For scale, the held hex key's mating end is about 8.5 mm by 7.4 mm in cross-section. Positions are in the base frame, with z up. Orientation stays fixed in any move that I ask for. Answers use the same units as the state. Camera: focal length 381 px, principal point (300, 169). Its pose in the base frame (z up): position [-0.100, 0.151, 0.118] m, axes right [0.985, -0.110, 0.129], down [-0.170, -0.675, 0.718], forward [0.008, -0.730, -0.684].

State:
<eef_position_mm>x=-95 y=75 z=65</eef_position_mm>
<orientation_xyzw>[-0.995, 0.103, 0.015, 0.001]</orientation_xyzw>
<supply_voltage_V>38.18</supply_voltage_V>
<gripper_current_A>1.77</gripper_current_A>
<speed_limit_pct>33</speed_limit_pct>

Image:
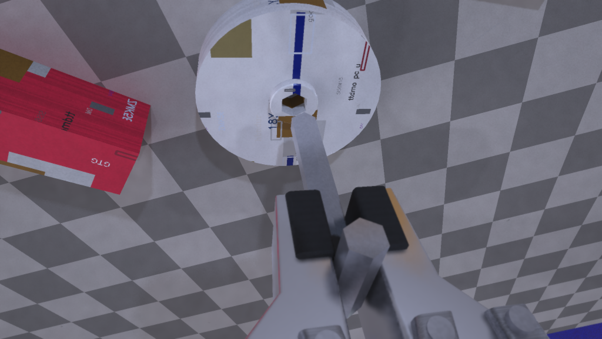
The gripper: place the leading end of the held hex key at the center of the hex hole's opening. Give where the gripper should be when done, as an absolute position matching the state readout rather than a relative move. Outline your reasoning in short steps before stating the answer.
Now at x=-95 y=75 z=65
Move by x=-2 y=0 z=-9
x: -95 - 2 = -97
y: 75 + 0 = 75
z: 65 - 9 = 56
Answer: x=-97 y=75 z=56

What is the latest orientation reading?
[-0.995, 0.103, 0.015, 0.001]
